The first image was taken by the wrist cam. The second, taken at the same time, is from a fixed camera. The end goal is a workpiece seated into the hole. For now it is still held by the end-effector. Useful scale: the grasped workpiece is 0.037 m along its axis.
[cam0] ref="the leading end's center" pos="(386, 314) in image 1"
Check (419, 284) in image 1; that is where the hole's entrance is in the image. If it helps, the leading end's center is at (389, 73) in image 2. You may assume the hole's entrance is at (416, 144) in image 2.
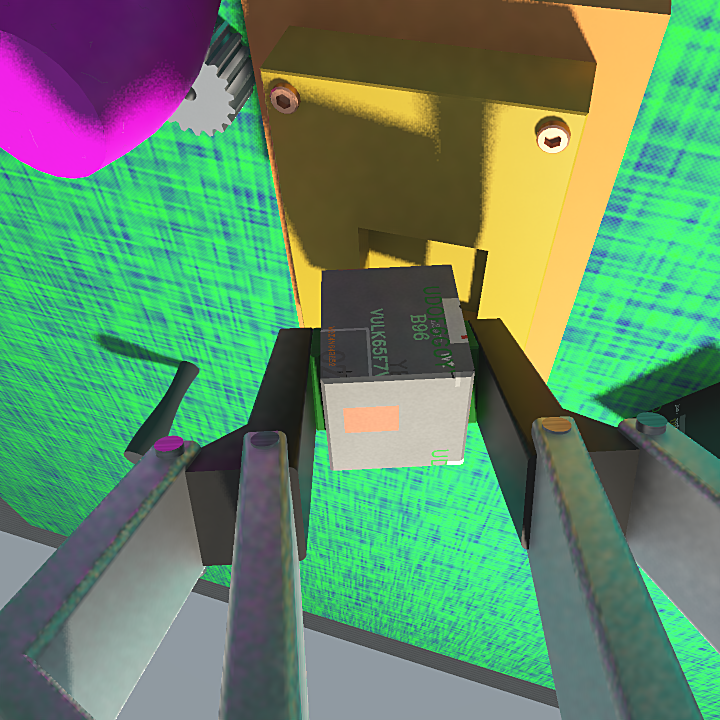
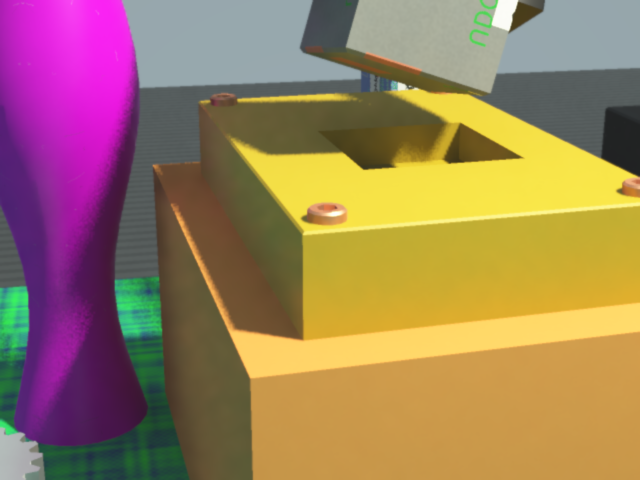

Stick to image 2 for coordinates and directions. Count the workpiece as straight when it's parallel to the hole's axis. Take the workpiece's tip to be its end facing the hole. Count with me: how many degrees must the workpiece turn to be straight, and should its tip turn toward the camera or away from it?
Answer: 15.2 degrees, away from the camera.

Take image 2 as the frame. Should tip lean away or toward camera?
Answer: away

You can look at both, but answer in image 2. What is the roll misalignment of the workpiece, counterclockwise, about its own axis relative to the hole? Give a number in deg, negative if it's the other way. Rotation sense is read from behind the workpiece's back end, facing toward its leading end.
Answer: 0.8

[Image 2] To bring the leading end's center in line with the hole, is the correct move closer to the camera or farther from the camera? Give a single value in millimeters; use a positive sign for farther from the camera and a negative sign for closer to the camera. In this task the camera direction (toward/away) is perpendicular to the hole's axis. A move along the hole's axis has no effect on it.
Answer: -0.7

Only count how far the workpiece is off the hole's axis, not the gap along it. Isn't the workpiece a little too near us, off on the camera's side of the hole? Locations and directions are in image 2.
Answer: No
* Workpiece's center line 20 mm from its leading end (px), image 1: (391, 370)
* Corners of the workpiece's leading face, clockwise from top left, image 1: (324, 270), (447, 265), (441, 352), (332, 358)
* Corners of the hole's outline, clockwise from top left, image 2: (317, 131), (460, 122), (525, 158), (363, 170)
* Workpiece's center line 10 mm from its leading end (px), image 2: (403, 25)
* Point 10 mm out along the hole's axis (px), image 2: (417, 96)
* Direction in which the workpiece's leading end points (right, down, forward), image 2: [-0.27, 0.96, 0.08]
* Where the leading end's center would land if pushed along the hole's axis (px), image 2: (388, 142)
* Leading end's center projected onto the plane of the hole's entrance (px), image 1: (401, 274)
